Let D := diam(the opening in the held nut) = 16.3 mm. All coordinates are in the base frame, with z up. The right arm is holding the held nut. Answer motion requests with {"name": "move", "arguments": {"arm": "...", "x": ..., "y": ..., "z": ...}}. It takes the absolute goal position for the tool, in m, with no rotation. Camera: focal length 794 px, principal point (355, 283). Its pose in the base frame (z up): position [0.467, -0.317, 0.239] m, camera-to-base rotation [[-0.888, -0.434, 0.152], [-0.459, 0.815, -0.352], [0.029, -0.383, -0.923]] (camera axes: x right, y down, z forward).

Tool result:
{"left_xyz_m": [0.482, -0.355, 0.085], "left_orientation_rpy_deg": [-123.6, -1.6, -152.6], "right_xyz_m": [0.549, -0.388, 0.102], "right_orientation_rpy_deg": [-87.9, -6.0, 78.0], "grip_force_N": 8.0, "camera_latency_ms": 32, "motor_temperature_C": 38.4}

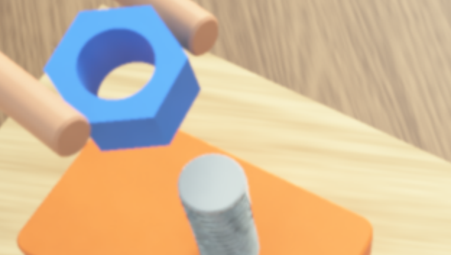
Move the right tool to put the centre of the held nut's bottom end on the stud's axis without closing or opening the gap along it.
{"name": "move", "arguments": {"arm": "right", "x": 0.527, "y": -0.382, "z": 0.102}}
